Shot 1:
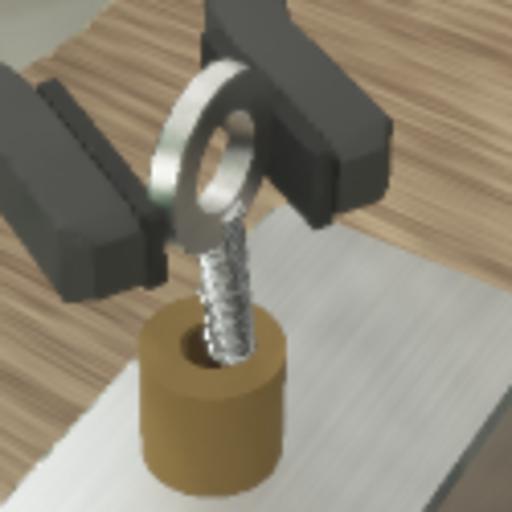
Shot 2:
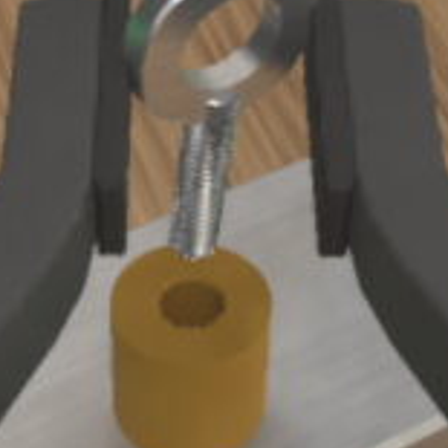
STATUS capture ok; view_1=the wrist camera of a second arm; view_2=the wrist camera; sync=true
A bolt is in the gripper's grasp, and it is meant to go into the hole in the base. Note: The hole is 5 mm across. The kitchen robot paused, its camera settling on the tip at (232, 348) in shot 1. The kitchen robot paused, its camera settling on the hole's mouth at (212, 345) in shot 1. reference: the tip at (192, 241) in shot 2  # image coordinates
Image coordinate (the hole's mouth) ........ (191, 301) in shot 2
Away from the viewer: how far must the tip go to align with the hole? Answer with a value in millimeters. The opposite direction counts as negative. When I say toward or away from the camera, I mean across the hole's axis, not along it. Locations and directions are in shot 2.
-4

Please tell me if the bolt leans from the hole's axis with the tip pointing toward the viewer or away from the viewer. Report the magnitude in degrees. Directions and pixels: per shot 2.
0 degrees

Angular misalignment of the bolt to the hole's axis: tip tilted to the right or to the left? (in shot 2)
Left
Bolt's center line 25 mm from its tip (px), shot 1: (209, 120)
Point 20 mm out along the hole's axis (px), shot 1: (213, 164)
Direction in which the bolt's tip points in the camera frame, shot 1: [0.05, 0.72, 0.69]
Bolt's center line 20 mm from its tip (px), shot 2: (221, 46)
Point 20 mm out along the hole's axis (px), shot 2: (194, 110)
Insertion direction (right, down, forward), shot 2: [-0.02, 0.75, 0.67]
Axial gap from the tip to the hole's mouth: 3 mm
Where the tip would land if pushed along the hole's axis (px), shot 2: (191, 266)
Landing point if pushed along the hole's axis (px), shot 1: (232, 372)
